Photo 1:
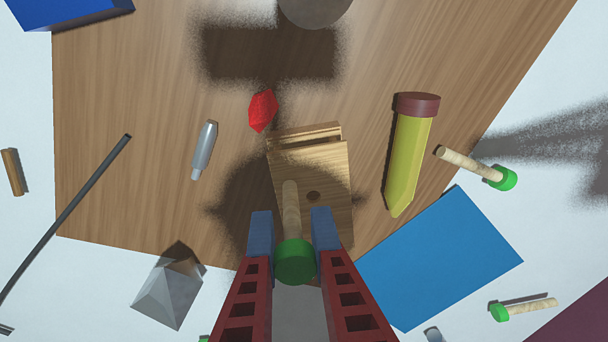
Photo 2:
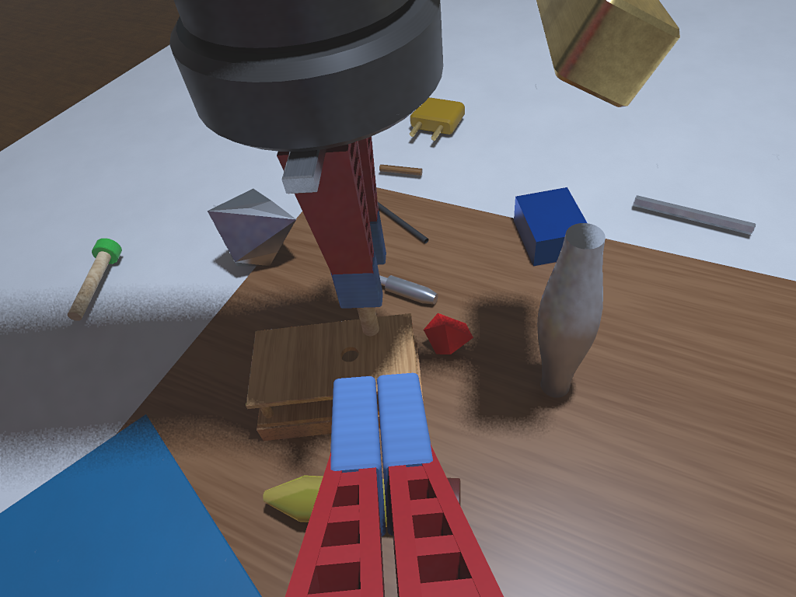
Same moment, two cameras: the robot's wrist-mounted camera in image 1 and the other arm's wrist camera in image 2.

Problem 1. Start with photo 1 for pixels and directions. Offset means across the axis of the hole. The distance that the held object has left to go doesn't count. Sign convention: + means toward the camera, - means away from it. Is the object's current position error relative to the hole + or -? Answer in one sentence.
The error is +.
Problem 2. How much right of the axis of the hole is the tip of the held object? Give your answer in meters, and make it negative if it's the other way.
-0.013
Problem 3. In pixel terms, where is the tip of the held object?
[289, 186]
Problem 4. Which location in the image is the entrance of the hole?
[313, 196]
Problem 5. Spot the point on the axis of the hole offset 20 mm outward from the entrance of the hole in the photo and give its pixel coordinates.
[317, 216]
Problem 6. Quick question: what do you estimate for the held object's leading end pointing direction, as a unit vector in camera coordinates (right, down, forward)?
[-0.08, -0.47, 0.88]
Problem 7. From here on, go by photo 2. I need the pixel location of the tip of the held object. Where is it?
[370, 329]
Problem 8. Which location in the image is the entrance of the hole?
[349, 354]
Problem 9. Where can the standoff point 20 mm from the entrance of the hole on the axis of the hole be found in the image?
[342, 330]
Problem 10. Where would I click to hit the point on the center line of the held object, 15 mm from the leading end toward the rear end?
[366, 311]
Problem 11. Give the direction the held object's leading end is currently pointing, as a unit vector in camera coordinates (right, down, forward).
[0.10, 0.65, 0.76]
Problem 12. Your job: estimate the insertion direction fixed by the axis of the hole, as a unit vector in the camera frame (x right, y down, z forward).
[0.10, 0.65, 0.76]
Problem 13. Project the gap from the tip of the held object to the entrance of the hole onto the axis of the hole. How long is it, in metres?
0.002 m
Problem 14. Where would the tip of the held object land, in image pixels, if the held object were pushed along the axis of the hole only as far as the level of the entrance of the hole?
[371, 331]
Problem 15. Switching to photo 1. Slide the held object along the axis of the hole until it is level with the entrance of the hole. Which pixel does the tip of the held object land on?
[289, 184]
